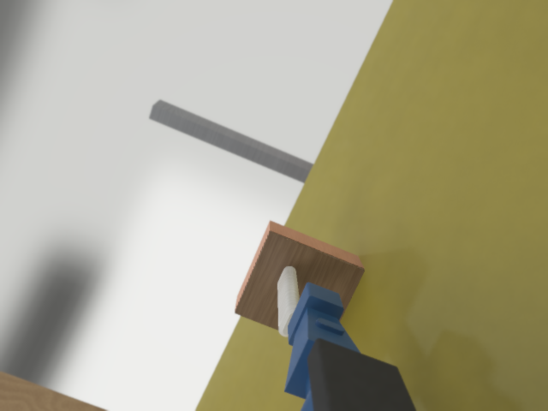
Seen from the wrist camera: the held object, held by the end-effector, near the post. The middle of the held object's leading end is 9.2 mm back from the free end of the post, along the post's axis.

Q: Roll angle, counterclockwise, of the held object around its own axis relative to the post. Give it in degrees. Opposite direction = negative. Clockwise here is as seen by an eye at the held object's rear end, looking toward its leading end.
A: 1

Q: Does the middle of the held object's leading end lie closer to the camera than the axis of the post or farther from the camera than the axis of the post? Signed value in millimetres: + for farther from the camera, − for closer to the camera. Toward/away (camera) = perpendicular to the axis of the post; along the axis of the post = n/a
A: -8.7

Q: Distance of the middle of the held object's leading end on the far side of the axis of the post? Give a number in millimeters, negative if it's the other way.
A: -8.7

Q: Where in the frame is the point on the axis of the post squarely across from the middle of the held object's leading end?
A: (290, 335)

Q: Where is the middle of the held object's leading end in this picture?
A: (313, 310)

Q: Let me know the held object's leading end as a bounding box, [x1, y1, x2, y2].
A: [286, 281, 340, 339]

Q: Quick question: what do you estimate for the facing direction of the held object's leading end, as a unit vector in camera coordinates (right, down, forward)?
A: [0.00, -0.23, 0.97]

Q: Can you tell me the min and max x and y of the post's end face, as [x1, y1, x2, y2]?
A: [283, 313, 297, 335]

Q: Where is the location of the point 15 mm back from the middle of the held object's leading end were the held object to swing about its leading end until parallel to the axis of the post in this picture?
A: (316, 329)

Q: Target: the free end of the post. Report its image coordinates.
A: (290, 324)

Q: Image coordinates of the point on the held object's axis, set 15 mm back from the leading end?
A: (316, 329)

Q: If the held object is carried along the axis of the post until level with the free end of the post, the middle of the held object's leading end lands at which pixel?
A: (311, 300)

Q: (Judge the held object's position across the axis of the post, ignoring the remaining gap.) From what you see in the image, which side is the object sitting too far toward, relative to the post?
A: The right
